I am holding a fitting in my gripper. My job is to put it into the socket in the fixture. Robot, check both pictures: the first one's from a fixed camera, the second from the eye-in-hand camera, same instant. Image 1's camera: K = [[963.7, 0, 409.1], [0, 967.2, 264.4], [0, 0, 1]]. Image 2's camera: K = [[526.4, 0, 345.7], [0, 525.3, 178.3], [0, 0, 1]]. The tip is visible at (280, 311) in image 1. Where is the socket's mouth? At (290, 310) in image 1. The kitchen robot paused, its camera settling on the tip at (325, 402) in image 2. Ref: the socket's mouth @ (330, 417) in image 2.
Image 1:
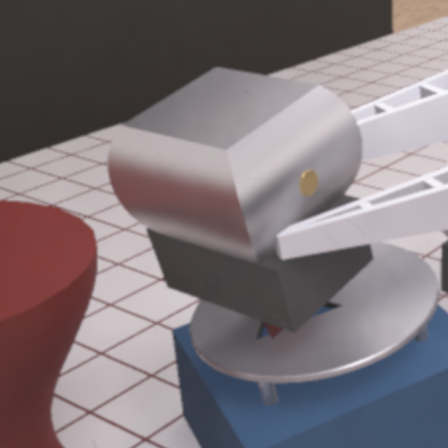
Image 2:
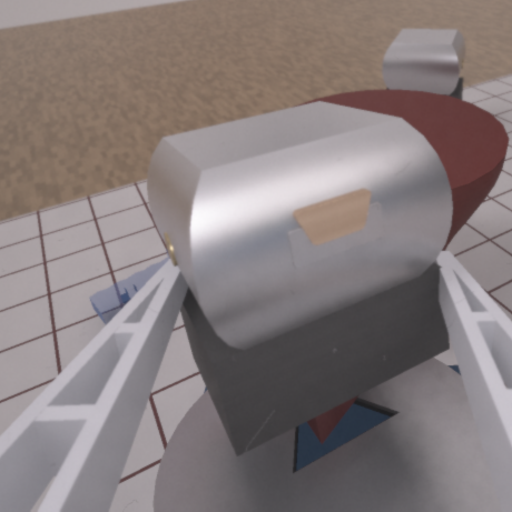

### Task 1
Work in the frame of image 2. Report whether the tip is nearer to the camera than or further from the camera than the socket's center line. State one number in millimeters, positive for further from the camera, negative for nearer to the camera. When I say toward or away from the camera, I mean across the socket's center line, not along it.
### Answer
4

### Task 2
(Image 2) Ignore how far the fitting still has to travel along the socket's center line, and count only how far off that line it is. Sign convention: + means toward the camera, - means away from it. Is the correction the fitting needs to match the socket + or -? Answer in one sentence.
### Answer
The correction is +.

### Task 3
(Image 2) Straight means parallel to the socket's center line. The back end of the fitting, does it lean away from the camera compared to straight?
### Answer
Yes

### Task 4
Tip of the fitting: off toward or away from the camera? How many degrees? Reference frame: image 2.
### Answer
Toward, 4°

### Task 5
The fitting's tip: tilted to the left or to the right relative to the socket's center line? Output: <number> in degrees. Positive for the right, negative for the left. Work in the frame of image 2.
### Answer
4

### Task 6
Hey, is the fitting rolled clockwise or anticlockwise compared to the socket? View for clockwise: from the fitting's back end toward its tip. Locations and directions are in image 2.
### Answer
Anticlockwise

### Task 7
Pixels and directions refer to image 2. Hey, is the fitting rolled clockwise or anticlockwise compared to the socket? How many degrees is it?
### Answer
27 degrees anticlockwise

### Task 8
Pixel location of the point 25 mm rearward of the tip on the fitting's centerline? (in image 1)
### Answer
(263, 253)

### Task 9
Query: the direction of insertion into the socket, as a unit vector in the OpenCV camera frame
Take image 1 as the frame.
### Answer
[0.13, 0.86, 0.49]

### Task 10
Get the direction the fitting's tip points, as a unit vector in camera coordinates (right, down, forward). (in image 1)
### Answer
[0.15, 0.80, 0.58]

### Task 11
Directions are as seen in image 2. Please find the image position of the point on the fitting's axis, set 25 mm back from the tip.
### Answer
(311, 327)

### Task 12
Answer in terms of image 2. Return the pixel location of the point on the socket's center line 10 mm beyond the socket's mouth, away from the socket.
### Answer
(328, 389)

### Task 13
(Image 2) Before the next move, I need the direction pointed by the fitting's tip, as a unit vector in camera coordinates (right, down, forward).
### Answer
[0.14, 0.94, 0.31]

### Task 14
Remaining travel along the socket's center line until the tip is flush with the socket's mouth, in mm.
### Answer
2 mm

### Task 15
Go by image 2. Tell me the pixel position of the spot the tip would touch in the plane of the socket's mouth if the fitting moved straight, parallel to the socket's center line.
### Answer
(326, 407)

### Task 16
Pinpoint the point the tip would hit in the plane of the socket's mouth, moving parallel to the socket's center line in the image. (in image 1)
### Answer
(281, 315)

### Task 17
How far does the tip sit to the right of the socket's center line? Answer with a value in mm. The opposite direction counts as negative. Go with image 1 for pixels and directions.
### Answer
-3

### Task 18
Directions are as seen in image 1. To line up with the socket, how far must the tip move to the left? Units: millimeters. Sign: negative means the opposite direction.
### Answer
-3

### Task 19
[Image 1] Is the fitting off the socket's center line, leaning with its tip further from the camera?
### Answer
Yes

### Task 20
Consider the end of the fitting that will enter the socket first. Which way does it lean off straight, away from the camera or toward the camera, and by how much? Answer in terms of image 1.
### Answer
Away from the camera, 5°
